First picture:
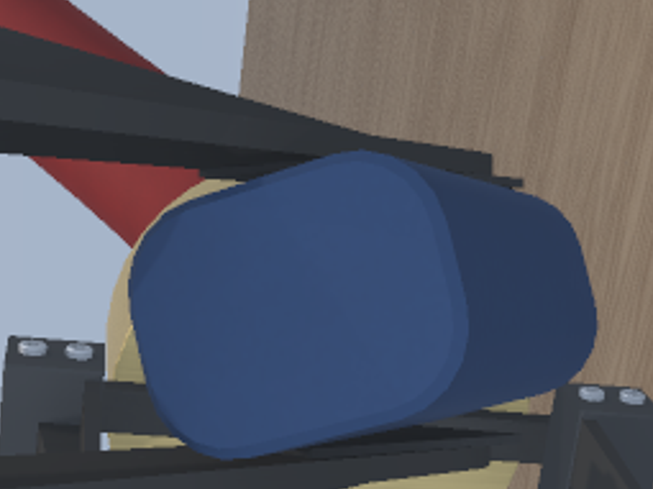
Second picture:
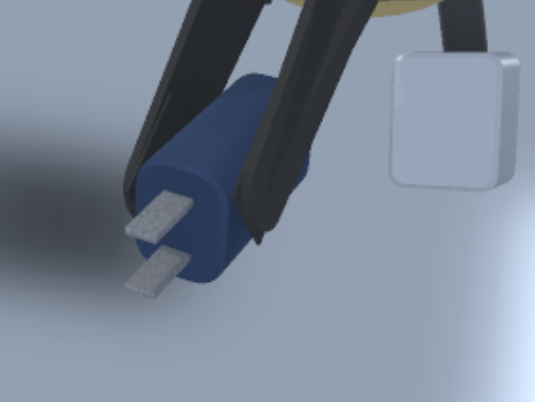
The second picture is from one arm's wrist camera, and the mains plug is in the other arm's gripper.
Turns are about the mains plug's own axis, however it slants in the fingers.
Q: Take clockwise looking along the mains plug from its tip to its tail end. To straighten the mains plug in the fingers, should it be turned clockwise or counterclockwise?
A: counterclockwise

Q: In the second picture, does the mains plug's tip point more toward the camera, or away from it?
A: toward

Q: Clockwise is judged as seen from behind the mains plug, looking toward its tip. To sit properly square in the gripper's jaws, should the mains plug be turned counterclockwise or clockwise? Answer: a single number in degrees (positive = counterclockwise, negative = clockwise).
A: -15
